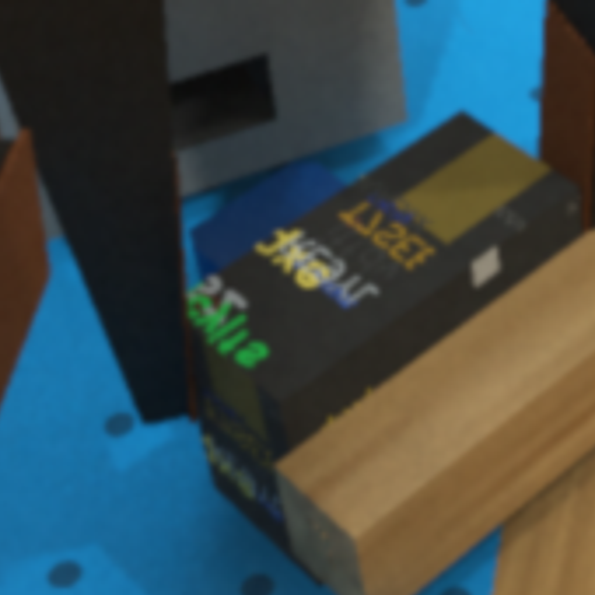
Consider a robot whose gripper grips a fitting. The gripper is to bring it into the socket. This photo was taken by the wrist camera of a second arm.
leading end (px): (247, 223)
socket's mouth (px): (203, 108)
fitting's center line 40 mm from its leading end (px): (472, 402)
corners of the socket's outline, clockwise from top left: (124, 96), (267, 51), (277, 119), (138, 165)
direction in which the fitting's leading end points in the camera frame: [-0.68, -0.38, 0.63]
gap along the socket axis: 21.6 mm
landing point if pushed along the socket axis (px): (191, 121)
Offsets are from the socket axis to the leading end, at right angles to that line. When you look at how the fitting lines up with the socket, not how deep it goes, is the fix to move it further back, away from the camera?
No
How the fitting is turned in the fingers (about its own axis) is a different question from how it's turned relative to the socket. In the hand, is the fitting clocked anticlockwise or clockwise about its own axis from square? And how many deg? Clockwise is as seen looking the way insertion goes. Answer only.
anticlockwise, 8 degrees
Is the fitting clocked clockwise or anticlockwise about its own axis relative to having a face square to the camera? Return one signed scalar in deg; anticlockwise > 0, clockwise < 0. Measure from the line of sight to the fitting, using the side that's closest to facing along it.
-27
